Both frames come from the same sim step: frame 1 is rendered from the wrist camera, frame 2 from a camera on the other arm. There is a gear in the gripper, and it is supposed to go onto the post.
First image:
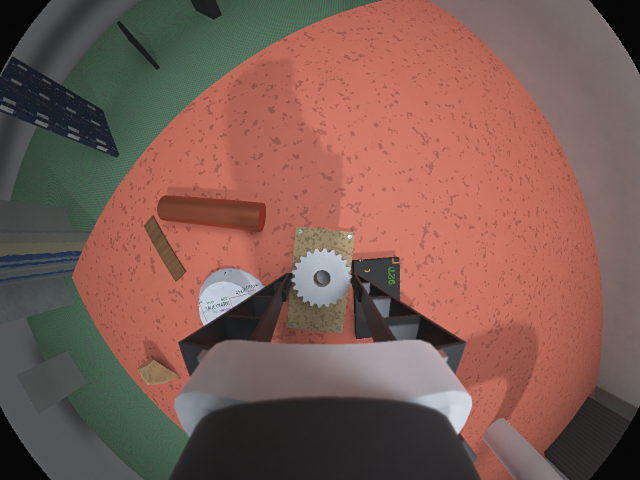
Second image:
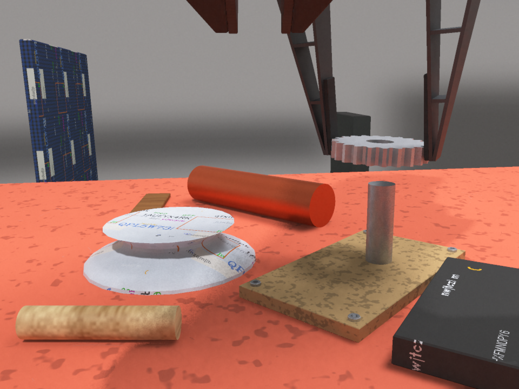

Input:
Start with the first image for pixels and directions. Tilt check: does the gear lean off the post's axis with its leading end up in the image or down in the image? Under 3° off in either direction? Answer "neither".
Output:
neither
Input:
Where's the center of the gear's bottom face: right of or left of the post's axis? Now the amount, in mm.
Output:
3.0 mm left
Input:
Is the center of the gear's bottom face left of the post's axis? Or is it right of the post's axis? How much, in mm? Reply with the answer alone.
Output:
3.0 mm left
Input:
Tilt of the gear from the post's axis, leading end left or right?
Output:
left
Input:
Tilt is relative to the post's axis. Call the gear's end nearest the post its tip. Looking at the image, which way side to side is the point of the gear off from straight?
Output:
Left
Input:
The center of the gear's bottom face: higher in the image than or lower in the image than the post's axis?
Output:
higher
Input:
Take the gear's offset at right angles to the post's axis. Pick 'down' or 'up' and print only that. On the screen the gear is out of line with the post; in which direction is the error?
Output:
up
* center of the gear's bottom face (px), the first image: (321, 276)
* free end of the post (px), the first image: (324, 276)
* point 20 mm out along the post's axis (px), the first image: (325, 280)
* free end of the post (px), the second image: (381, 183)
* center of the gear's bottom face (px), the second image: (378, 158)
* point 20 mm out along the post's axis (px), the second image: (383, 144)
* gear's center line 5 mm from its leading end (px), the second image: (379, 148)
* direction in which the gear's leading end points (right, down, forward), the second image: [-0.01, 0.97, 0.25]
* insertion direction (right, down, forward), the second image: [0.02, 0.98, 0.22]
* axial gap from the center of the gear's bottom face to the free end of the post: 12.6 mm
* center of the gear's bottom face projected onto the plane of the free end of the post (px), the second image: (377, 182)
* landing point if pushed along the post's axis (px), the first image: (321, 274)
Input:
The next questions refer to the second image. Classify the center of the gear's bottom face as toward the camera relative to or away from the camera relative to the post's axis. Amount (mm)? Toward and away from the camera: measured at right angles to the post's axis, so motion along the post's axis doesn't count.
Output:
3.1 mm away
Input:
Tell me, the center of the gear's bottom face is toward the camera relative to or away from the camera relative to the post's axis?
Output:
away
